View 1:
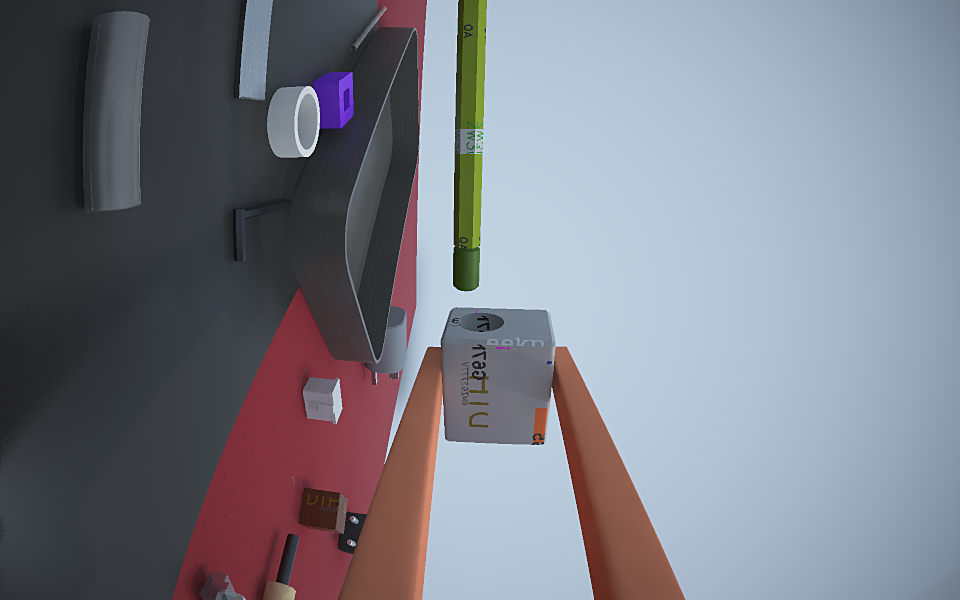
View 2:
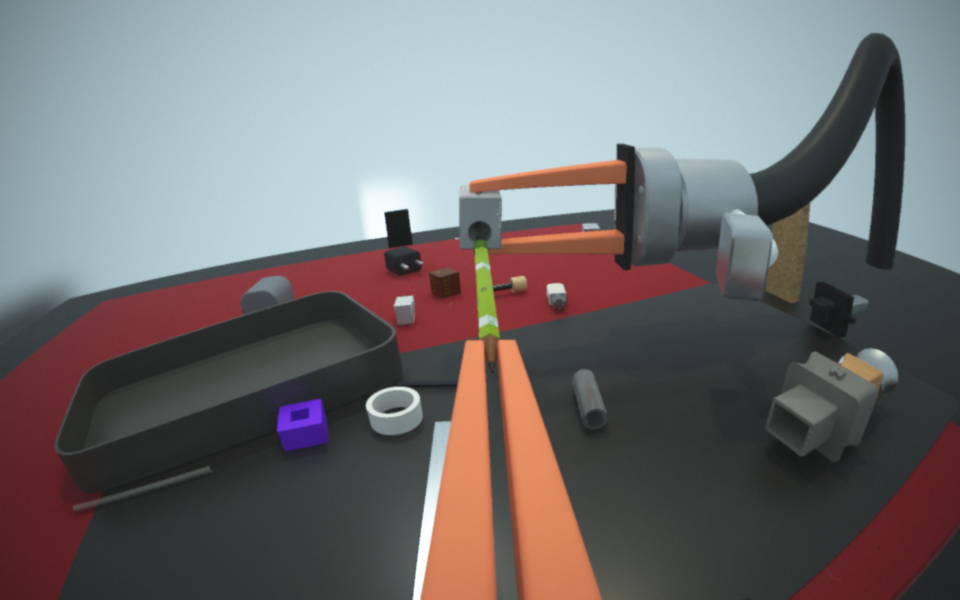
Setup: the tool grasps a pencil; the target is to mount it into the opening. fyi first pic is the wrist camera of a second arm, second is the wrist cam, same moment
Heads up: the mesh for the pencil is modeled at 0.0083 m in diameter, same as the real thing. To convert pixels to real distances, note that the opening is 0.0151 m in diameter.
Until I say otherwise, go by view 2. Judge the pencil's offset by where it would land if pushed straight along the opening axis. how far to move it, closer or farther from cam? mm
closer, 4.8 mm
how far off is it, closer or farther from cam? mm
farther, 4.8 mm
